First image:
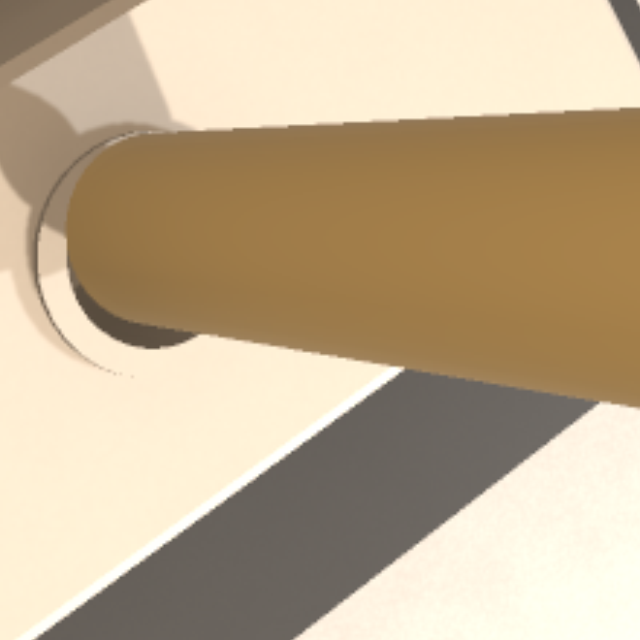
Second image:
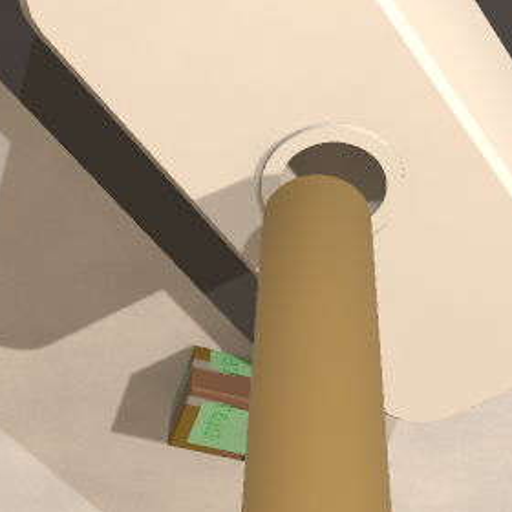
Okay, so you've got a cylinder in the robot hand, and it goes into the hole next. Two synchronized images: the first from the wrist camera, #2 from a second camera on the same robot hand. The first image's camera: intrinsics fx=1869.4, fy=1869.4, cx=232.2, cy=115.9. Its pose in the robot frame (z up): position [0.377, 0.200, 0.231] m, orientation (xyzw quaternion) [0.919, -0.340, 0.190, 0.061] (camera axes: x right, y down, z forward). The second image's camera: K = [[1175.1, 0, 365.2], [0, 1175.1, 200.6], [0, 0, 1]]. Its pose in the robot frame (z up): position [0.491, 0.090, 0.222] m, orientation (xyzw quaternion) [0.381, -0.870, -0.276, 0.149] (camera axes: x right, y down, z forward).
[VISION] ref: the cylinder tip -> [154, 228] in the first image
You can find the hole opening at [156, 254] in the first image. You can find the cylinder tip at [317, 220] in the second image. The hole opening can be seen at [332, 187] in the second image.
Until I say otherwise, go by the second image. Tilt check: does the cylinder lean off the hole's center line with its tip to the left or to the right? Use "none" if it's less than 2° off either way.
none
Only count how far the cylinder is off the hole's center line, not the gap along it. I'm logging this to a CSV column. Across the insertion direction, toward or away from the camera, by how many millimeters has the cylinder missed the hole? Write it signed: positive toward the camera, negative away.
-2.2
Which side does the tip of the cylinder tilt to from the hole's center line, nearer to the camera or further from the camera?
further
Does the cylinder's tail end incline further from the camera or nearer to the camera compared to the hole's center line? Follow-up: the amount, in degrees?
4° nearer
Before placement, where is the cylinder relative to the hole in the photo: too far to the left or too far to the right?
It's too far to the left.
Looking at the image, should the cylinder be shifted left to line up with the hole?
No
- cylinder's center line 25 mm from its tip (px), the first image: [300, 236]
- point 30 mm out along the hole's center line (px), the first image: [305, 276]
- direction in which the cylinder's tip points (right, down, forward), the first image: [-0.45, 0.03, 0.89]
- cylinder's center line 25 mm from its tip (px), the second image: [316, 329]
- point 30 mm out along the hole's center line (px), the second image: [339, 324]
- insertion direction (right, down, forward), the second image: [-0.05, -0.59, 0.80]
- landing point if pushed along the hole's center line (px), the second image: [316, 199]
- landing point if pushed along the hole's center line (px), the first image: [132, 226]
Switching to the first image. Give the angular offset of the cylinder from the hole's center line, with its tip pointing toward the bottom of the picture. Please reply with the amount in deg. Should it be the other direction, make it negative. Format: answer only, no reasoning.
+1
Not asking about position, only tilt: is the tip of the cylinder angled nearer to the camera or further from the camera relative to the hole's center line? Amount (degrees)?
4° nearer
